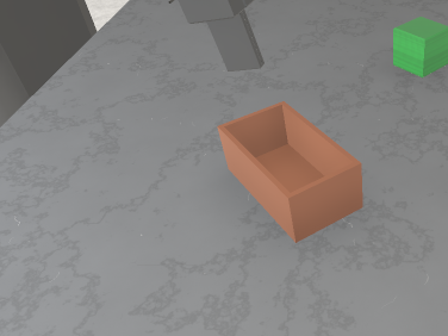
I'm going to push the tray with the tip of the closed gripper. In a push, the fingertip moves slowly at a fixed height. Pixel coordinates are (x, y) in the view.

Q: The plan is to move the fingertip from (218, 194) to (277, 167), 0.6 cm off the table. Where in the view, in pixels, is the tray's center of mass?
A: (290, 170)

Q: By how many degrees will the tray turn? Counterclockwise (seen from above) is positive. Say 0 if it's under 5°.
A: -34
